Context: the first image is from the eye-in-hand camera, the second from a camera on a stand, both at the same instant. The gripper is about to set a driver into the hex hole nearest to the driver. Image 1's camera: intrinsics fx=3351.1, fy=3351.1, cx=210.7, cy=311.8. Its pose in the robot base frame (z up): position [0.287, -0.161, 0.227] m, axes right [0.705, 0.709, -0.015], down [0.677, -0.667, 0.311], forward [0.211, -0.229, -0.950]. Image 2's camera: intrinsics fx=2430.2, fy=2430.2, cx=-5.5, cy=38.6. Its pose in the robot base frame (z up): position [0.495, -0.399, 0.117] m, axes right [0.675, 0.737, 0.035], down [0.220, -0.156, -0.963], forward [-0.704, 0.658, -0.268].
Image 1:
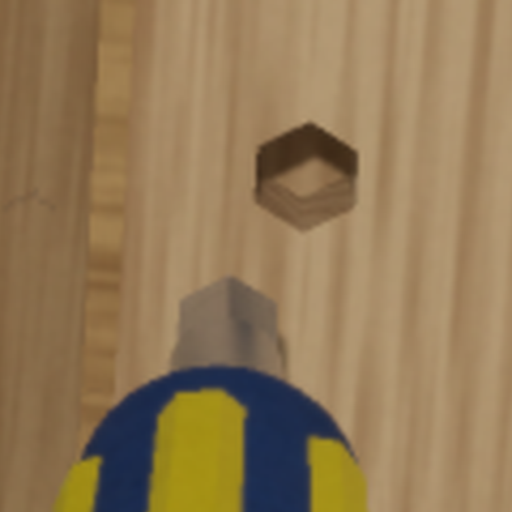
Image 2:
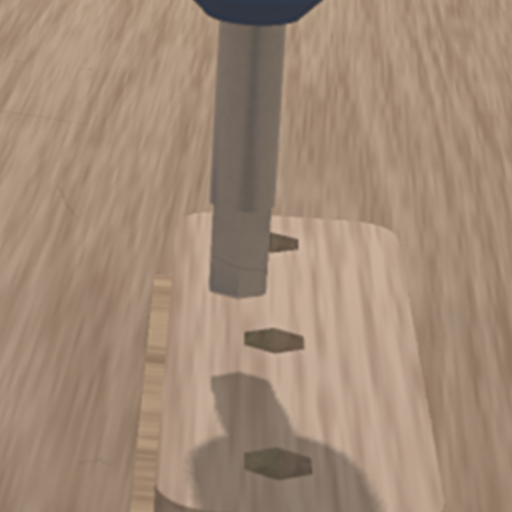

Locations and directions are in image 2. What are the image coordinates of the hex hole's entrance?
(274, 340)

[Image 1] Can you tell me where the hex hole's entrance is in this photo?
(306, 177)

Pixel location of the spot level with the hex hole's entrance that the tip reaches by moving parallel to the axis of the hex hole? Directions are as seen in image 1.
(228, 284)

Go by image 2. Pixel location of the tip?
(236, 289)

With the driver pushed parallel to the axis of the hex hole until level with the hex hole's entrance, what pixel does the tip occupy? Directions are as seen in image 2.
(232, 364)

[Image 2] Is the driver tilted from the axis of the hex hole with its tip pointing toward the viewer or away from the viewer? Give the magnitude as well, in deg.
toward, 1°

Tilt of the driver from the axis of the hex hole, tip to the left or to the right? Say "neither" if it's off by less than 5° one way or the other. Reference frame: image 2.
neither

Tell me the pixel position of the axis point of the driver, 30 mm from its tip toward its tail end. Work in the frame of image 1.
(219, 481)

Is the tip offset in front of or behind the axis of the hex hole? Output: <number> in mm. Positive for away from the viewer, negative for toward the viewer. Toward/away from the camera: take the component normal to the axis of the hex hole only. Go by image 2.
-7.9

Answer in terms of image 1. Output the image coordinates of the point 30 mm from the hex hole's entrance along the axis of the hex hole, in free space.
(312, 319)

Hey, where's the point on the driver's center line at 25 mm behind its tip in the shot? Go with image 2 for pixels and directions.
(250, 66)

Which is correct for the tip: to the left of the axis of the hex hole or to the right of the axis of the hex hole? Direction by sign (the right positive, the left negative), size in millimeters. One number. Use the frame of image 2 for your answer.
-4.4

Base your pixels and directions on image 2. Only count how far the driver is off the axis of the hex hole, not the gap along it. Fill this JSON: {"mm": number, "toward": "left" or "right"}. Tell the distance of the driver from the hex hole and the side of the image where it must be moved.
{"mm": 4.4, "toward": "right"}

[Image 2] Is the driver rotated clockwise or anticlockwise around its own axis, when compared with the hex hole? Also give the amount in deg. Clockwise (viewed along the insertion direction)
anticlockwise, 1°

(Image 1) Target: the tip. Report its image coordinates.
(227, 325)
